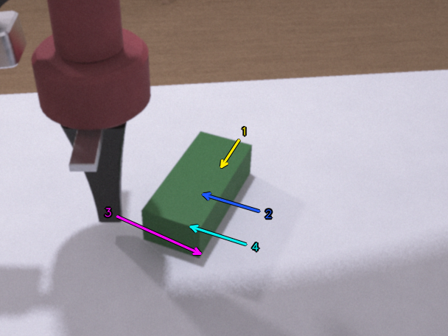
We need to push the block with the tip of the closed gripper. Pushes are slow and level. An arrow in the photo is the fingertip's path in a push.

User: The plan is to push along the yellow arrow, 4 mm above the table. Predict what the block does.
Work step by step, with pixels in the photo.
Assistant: The push goes from [238, 140] to [221, 166].
In the photo, it goes mostly down.
The center of mass is at [199, 190]. Projected to the push's height, it's at [199, 200].
The push's line passes through the center of mass.
Pushing down, through the center of mass, slides it with almost no turn.
Answer: It slides along with almost no turn.
